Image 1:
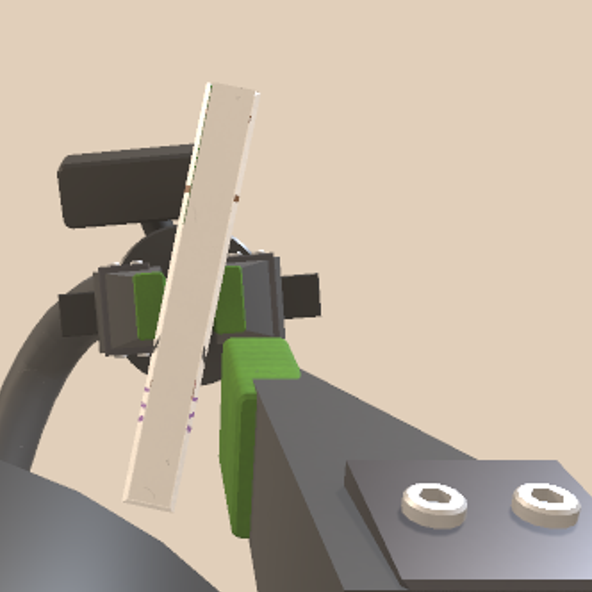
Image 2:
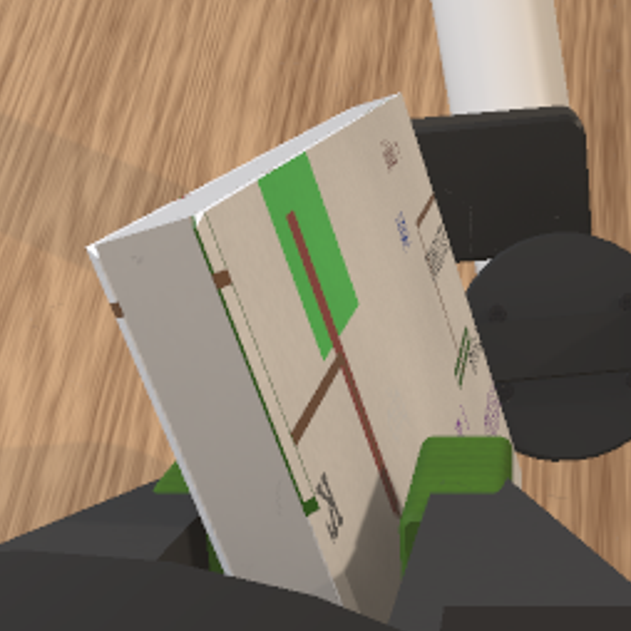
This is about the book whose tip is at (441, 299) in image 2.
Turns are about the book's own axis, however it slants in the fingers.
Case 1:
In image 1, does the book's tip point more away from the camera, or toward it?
Toward
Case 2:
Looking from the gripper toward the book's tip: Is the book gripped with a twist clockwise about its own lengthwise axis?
No
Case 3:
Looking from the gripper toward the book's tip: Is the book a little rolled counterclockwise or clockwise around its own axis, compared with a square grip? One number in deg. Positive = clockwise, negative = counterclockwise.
-16
